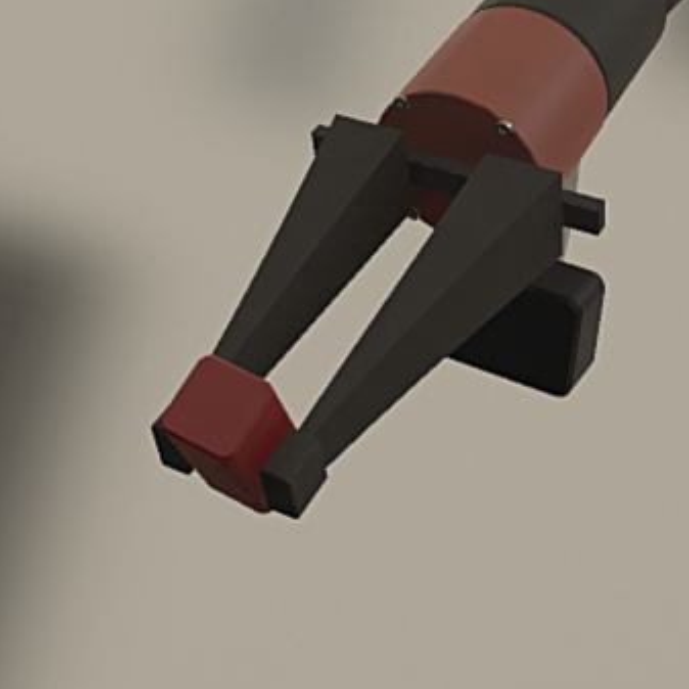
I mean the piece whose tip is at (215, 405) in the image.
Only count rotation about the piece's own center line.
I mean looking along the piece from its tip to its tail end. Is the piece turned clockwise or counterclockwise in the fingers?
Clockwise
